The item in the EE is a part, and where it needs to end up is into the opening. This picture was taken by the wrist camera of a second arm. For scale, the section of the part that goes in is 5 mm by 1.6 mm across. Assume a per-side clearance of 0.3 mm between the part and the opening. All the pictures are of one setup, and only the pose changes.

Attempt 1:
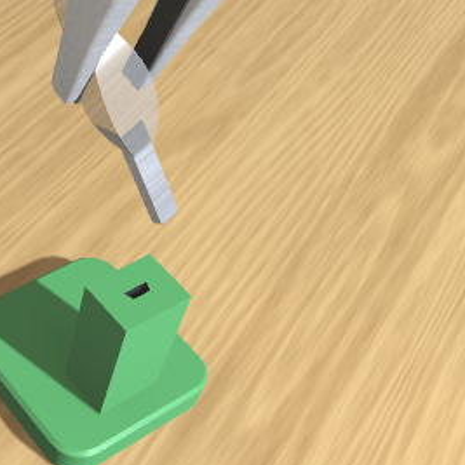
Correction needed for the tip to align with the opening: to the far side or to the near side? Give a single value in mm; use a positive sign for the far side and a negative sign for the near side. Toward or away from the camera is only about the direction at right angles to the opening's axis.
0.7

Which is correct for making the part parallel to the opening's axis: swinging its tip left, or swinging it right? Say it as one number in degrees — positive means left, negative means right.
30

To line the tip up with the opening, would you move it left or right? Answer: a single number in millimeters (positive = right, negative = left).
-0.9

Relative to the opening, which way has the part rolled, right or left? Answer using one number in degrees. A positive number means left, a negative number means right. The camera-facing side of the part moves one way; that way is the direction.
0

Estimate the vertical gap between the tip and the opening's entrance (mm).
20.0

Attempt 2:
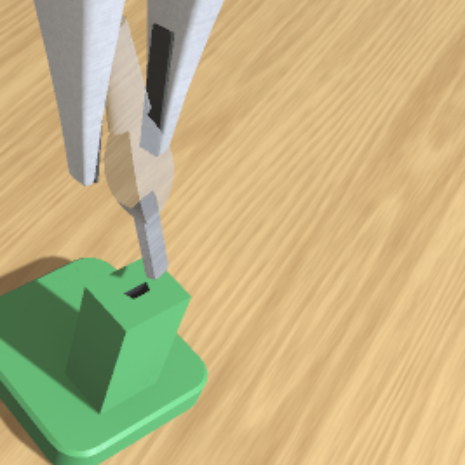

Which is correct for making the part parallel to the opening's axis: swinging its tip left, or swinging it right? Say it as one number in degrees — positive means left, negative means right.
20

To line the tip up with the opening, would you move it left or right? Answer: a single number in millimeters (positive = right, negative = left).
-2.6

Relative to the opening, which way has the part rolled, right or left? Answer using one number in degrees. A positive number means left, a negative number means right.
-9

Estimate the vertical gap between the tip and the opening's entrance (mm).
5.3

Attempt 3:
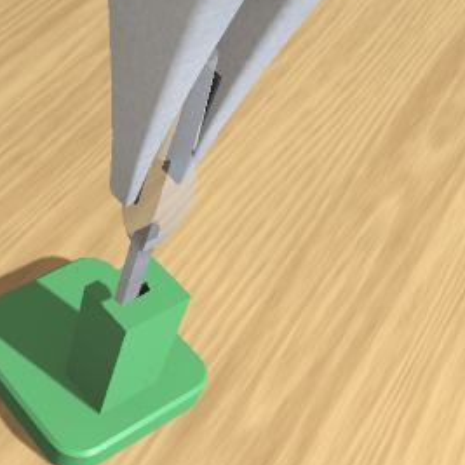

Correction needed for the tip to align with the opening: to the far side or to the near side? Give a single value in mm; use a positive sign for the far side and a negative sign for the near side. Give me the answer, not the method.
5.7

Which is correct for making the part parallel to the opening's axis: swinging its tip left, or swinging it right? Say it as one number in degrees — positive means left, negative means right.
0

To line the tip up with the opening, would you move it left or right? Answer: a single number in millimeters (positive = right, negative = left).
1.7

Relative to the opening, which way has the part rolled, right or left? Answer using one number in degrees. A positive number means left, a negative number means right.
0

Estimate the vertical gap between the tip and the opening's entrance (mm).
3.2

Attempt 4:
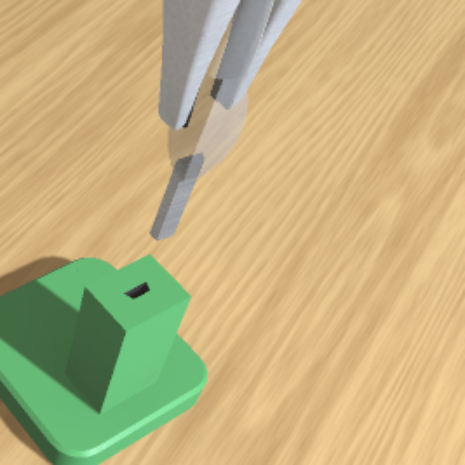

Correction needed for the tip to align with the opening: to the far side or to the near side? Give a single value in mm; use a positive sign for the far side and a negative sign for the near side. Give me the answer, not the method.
-3.3

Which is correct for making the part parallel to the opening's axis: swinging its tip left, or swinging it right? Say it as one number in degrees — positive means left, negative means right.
-2

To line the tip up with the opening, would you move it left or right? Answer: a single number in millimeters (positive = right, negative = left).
-1.0

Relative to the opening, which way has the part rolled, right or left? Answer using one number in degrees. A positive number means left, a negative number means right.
8

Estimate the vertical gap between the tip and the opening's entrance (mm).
11.9

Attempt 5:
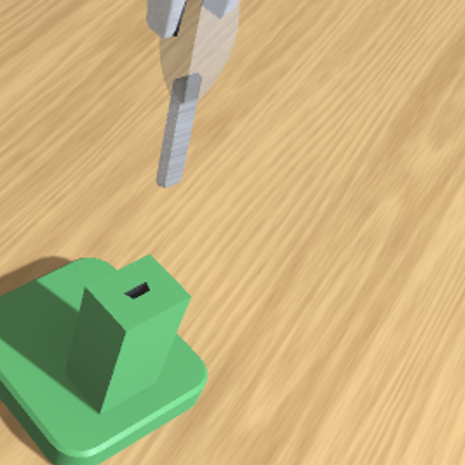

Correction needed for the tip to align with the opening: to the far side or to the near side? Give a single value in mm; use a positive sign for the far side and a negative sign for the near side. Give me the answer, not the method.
-3.0

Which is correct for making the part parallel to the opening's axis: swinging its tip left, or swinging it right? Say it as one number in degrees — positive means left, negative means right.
6

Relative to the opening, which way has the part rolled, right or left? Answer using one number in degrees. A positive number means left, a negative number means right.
2

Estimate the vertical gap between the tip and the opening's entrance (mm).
23.7

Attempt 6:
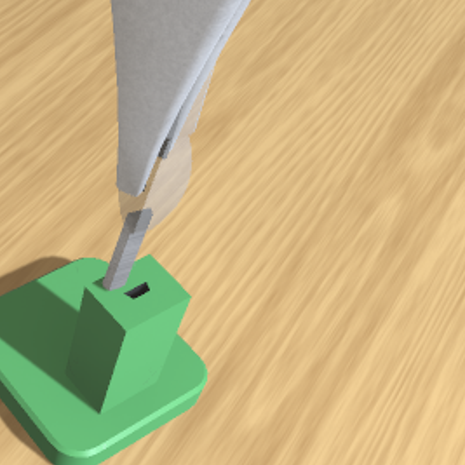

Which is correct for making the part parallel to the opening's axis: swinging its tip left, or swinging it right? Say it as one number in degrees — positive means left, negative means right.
-4

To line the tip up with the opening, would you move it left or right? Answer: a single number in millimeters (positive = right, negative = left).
4.6

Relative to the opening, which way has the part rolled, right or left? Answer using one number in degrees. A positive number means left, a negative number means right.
6

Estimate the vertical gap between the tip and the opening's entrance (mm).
0.4

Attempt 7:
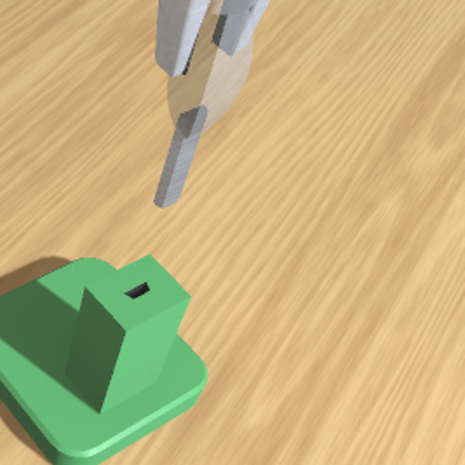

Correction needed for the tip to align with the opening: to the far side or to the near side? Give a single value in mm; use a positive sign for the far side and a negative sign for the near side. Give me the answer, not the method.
0.0

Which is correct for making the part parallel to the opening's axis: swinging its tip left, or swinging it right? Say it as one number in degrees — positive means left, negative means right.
0

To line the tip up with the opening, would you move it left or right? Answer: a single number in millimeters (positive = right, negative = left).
0.0

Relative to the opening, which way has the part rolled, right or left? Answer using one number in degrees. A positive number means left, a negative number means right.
0

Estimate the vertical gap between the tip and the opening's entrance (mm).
22.2

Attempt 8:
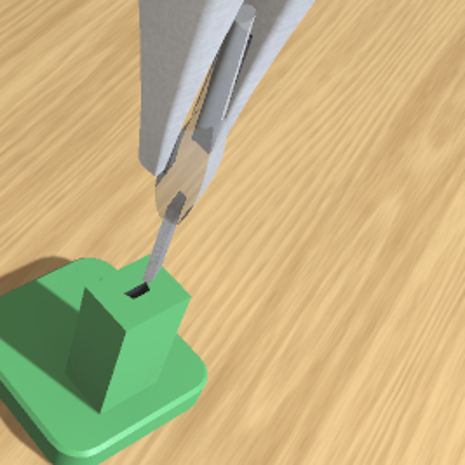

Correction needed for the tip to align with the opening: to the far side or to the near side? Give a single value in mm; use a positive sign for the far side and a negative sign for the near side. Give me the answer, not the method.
2.4

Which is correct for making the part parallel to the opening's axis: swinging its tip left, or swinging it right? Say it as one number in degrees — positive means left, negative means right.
-1

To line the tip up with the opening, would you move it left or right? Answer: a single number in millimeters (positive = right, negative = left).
-1.4

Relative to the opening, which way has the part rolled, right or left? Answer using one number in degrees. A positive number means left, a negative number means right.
-24

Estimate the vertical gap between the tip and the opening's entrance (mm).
7.3
